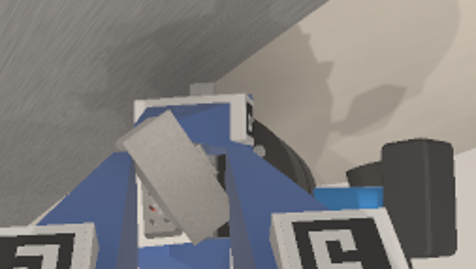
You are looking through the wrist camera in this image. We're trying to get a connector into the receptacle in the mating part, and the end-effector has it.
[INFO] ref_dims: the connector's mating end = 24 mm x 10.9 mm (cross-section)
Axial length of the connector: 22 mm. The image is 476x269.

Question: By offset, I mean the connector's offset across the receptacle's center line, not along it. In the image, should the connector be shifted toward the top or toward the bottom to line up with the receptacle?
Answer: Toward the bottom
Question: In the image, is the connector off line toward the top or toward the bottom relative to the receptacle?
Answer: Toward the top
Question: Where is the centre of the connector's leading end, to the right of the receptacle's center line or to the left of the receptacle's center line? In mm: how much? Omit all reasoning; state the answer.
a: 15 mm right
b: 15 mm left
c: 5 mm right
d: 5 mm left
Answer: d
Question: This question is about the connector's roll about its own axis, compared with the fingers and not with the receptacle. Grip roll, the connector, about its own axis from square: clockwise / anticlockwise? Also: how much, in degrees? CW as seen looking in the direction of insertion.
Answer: 32° anticlockwise
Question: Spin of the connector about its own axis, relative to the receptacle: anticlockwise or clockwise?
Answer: Anticlockwise
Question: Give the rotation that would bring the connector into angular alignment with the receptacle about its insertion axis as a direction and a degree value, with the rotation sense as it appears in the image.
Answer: clockwise 32 deg
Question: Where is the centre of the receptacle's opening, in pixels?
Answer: (161, 195)
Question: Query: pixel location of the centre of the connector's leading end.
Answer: (161, 170)
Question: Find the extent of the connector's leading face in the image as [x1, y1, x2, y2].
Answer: [113, 115, 207, 224]
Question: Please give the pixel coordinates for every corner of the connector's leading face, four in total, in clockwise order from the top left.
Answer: (113, 142), (151, 115), (207, 197), (171, 224)
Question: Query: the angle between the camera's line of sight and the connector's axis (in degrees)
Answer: 12
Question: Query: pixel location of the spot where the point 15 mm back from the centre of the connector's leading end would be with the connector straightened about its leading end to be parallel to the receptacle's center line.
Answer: (174, 175)
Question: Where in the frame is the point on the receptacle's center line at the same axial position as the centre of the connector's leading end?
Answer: (183, 209)
